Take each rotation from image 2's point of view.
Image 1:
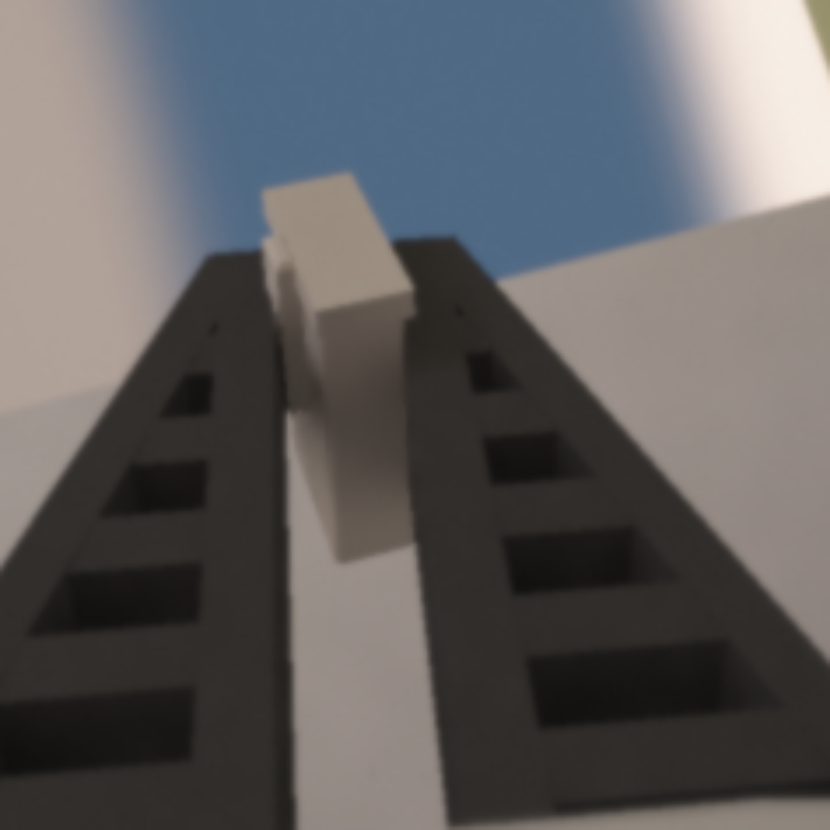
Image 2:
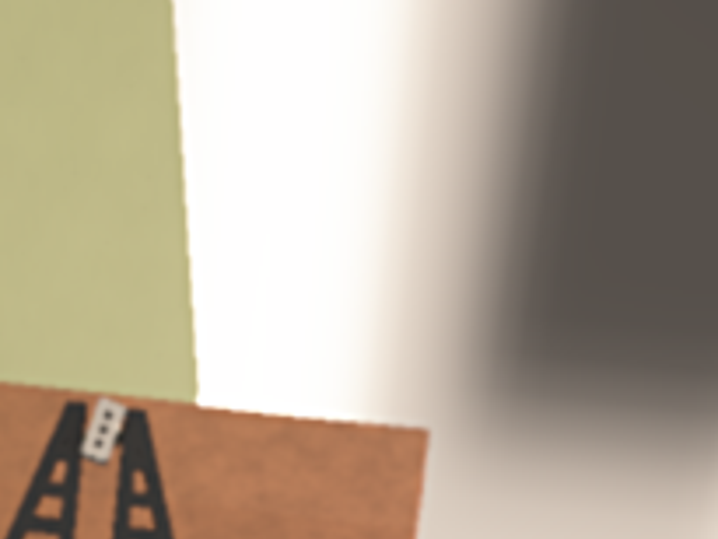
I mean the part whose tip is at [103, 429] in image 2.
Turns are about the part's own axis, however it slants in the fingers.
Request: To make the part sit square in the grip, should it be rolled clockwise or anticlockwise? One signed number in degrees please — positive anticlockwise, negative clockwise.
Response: 13
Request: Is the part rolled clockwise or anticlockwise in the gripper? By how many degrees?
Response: Clockwise, 13°
